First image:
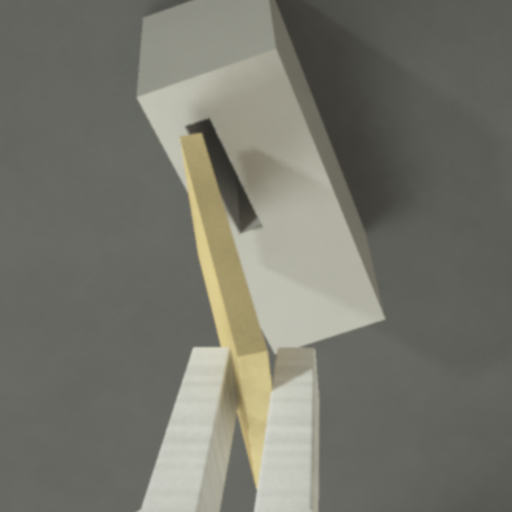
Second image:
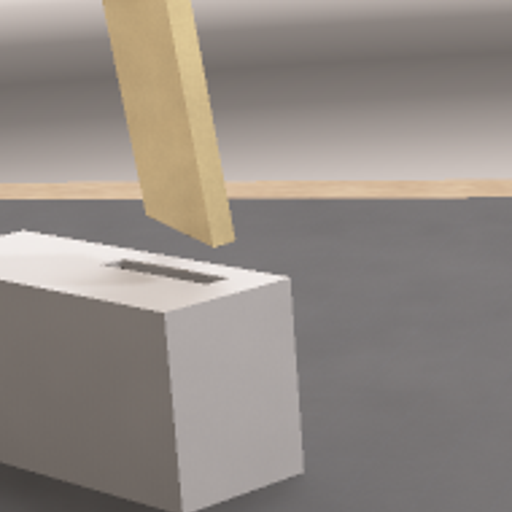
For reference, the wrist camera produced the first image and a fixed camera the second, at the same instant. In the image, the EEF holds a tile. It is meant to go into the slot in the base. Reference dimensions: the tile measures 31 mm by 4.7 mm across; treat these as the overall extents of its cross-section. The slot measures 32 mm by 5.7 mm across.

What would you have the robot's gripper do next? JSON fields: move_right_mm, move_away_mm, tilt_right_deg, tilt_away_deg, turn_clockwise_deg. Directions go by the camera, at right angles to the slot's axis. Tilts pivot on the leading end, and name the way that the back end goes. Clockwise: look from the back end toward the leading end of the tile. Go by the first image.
{"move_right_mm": 5.9, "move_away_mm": 0.7, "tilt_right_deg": -8, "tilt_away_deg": 4, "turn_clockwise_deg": -16}

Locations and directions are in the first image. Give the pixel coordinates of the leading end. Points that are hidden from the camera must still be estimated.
x=199, y=196

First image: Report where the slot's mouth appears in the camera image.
x=225, y=179

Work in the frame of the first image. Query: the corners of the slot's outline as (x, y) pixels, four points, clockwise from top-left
x=185, y=126, x=209, y=118, x=262, y=227, x=240, y=234

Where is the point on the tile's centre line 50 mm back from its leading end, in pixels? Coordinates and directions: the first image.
x=237, y=336

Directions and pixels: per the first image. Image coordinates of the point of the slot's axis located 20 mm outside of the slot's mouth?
x=228, y=231

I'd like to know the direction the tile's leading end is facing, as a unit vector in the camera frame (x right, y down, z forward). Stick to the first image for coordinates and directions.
[-0.29, -0.60, 0.74]

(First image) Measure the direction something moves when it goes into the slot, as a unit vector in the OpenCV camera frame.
[-0.15, -0.66, 0.73]

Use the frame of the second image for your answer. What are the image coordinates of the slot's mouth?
x=163, y=271

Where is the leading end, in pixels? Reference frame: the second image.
x=189, y=228

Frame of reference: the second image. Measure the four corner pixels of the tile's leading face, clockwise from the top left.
x=146, y=215, x=167, y=209, x=235, y=241, x=213, y=248

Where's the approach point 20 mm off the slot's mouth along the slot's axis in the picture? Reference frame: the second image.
x=153, y=168

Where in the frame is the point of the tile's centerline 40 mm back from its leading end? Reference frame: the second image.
x=149, y=23

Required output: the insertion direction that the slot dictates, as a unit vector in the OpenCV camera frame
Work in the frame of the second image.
[0.06, 0.93, 0.37]

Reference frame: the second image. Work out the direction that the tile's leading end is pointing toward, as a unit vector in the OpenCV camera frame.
[0.15, 0.87, 0.47]

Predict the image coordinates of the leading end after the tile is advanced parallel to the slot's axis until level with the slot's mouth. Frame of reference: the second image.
x=193, y=267

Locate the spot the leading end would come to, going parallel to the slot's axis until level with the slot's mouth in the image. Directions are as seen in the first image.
x=199, y=176

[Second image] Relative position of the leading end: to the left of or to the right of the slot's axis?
Right

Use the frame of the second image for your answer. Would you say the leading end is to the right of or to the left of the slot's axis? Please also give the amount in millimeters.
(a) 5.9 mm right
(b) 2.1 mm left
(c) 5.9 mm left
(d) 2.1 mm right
a
